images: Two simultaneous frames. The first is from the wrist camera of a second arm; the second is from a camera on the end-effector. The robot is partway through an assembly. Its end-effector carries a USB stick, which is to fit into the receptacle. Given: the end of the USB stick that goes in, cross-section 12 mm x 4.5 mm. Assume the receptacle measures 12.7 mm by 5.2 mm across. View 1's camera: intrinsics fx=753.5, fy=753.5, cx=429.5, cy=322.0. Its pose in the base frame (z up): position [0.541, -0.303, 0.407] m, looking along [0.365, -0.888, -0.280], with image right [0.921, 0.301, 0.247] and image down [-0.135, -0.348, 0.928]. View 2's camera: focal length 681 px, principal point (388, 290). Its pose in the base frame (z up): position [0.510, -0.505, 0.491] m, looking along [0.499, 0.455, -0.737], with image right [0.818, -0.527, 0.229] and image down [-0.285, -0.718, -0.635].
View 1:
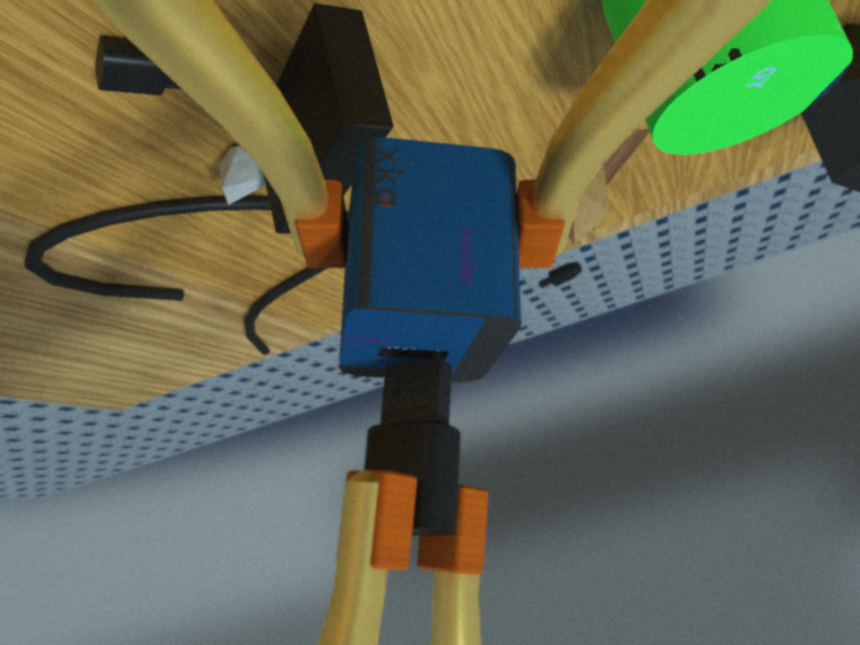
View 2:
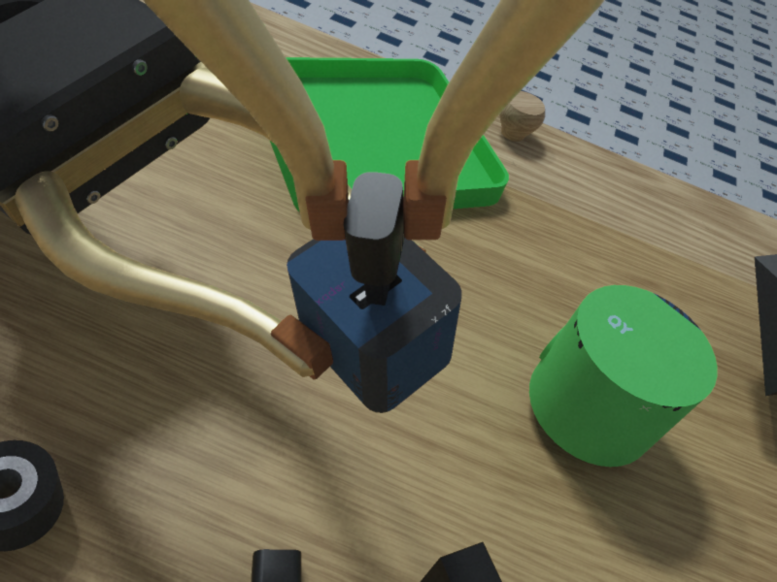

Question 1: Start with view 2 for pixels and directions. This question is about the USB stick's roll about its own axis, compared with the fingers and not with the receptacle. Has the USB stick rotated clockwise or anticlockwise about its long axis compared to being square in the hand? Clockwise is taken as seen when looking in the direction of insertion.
Clockwise
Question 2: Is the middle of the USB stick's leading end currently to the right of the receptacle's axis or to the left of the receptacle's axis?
Right
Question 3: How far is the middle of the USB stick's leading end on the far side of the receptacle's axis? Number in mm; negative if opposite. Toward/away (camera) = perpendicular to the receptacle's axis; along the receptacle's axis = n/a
0.2
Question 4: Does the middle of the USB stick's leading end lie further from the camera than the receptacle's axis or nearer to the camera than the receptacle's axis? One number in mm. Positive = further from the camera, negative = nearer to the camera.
0.2
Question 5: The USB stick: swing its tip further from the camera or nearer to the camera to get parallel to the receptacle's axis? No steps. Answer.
Nearer
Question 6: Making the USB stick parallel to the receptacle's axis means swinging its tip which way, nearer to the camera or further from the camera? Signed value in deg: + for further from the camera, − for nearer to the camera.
-2
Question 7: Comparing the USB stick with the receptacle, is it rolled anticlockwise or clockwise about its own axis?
Anticlockwise
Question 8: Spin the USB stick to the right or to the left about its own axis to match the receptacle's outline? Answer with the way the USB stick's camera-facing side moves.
Left
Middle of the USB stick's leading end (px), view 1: (418, 364)
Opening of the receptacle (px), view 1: (413, 353)
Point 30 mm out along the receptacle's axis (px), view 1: (409, 521)
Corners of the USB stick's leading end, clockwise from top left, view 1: (384, 364), (440, 357), (452, 365), (397, 372)
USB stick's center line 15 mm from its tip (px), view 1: (412, 445)
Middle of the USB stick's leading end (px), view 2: (380, 282)
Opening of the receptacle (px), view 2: (375, 288)
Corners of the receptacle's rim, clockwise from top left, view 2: (347, 296), (389, 266), (403, 280), (361, 310)
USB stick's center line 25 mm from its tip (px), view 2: (374, 219)
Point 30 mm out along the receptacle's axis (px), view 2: (373, 207)
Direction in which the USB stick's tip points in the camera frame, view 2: [0.04, 0.51, 0.86]
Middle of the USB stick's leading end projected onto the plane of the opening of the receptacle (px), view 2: (380, 287)
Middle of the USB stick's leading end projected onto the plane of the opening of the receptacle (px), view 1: (418, 355)
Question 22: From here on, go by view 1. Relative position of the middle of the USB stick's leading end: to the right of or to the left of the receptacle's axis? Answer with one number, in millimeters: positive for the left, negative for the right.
-1.0
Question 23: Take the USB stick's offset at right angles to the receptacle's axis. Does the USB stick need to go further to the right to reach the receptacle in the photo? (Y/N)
N
